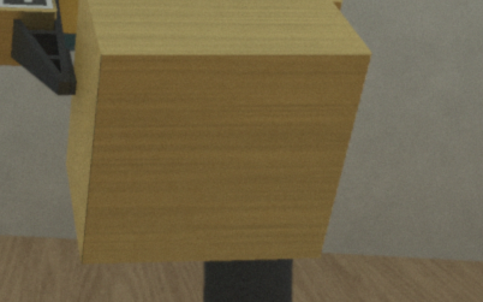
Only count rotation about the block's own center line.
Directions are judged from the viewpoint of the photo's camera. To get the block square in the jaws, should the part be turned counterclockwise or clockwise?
clockwise
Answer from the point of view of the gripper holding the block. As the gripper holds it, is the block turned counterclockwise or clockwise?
clockwise
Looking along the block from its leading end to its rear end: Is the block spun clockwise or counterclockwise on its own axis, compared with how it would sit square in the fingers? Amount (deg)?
counterclockwise, 1.9 degrees
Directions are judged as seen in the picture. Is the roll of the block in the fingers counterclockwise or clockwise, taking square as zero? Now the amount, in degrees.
counterclockwise, 1.9 degrees
